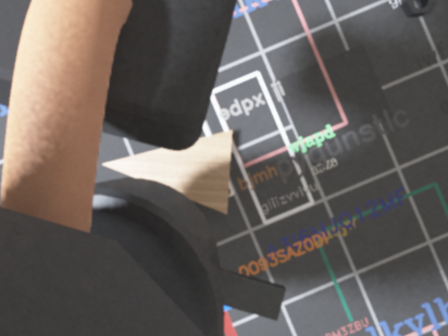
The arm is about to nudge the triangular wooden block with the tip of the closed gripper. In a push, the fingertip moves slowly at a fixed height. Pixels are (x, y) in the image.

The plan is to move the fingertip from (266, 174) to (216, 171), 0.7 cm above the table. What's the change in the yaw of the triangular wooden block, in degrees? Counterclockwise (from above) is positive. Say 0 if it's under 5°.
0
